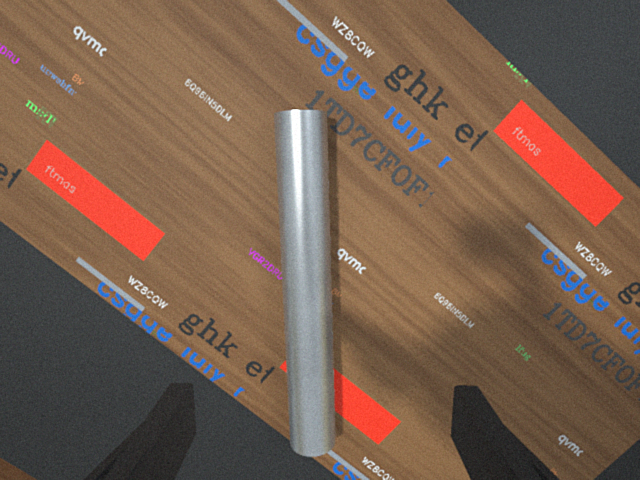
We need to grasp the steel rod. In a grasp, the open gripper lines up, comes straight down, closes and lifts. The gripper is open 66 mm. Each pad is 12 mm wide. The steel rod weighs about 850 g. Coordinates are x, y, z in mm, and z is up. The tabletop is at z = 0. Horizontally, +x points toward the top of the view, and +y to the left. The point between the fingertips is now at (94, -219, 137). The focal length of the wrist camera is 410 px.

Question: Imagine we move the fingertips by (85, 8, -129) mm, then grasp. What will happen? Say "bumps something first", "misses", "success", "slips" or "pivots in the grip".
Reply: pivots in the grip

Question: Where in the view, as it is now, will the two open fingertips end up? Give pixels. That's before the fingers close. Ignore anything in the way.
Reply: (247, 120) and (372, 120)

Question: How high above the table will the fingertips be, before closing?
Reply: 8 mm
